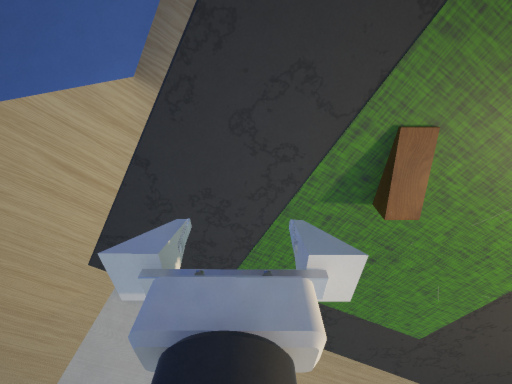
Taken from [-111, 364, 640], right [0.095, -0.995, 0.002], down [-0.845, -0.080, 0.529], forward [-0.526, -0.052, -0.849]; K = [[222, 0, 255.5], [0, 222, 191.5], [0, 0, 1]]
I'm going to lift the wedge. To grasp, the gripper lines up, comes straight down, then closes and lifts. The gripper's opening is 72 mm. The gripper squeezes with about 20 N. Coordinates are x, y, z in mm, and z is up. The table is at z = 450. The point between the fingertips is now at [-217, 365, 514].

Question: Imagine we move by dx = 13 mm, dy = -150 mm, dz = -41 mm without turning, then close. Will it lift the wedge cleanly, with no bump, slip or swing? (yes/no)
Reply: no
